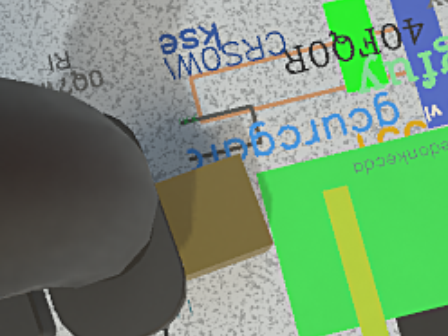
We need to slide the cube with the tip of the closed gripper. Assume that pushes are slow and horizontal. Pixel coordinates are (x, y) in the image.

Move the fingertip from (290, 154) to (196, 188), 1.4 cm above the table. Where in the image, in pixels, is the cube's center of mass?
(210, 220)

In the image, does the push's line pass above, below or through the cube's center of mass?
Above it

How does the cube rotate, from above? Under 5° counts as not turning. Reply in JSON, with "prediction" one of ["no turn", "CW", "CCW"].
{"prediction": "CCW"}
